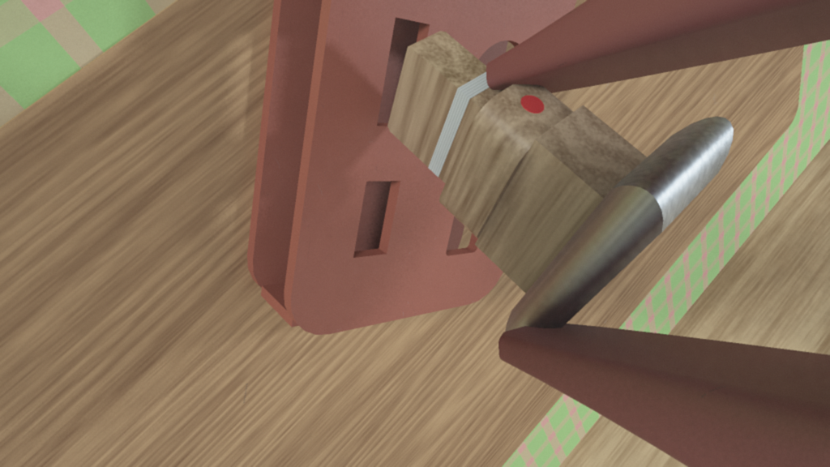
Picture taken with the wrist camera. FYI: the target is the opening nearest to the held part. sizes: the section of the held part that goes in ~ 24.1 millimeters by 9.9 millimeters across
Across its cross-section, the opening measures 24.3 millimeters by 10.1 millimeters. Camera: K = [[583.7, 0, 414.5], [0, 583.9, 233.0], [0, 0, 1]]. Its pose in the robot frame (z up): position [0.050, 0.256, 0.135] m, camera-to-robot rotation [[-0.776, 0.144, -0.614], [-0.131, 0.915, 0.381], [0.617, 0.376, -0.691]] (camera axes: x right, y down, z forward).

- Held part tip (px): (412,81)
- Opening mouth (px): (403,75)
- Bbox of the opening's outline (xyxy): [376, 17, 429, 127]
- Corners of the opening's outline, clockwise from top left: (395,17), (429,24), (410,127), (376,125)
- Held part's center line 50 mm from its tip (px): (587,237)
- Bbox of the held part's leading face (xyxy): [387, 31, 439, 125]
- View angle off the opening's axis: 39.0°
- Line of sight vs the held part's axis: 64.6°
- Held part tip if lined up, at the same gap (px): (427,82)
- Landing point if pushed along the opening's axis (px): (388,73)
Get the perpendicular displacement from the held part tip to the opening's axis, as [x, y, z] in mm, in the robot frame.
[-4.4, 0.3, 0.0]
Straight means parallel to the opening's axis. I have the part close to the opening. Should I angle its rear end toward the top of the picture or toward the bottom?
Top
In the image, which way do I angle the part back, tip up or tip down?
Tip down
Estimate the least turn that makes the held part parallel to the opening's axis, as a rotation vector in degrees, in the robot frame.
[26, 16, 0]
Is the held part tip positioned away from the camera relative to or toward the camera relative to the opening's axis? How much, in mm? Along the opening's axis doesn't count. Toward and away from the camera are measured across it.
Toward, 4.3 mm
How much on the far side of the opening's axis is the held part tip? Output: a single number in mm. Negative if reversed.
-4.3
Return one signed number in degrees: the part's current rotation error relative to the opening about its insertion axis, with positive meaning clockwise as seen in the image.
-23.9
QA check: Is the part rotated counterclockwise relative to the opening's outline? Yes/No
Yes
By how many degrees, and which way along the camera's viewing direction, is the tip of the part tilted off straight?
22.5° toward the camera
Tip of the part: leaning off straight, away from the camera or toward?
Toward
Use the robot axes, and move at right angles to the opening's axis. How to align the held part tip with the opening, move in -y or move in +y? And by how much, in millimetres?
+y, 0.3 mm
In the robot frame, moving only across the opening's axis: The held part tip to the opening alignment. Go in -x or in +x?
-x
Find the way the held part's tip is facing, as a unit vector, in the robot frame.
[0.27, -0.43, -0.86]
